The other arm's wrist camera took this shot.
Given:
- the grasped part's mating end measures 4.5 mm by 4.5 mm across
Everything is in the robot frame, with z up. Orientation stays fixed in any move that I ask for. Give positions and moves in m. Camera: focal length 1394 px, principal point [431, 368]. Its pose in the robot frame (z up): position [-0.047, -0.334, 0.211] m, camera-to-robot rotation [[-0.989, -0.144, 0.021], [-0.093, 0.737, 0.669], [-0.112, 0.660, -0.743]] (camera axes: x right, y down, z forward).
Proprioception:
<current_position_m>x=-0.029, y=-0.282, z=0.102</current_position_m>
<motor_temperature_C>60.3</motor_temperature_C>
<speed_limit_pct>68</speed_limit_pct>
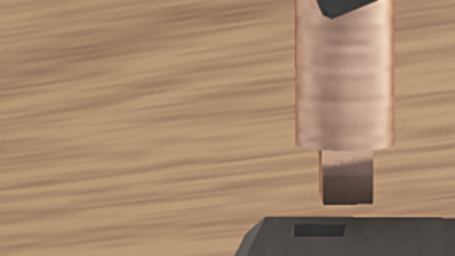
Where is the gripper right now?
x=-0.029, y=-0.282, z=0.102
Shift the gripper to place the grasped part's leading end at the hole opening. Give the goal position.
x=-0.027, y=-0.279, z=0.104
